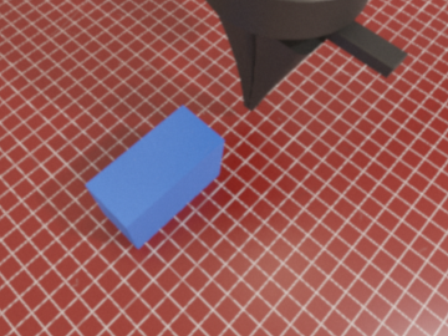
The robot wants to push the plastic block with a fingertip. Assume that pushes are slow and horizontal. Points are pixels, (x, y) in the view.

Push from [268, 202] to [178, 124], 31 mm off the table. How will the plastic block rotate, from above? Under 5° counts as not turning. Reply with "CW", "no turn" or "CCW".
CCW
